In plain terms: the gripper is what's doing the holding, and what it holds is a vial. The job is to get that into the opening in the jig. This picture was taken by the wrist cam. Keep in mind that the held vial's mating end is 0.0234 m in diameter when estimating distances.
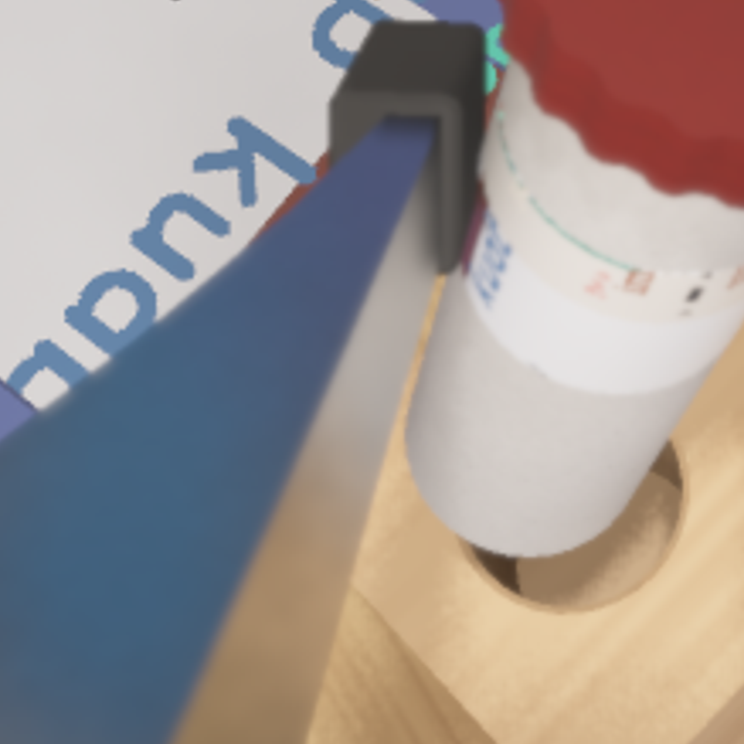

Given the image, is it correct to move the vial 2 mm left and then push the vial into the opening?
Not yet. That move goes the wrong way. Tilt the vial's back end 18 degrees left and 6 degrees toward the bottom of the picture, pivoting on its lower end. Shift the vial 2 mm right. Then push it straight in.
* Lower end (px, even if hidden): (524,440)
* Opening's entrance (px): (569,489)
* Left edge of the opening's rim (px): (458,492)
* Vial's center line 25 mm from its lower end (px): (568,341)
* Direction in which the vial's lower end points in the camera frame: [-0.21, 0.51, 0.83]
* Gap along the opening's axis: 20 mm
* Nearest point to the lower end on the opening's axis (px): (540,443)
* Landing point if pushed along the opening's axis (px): (553,486)
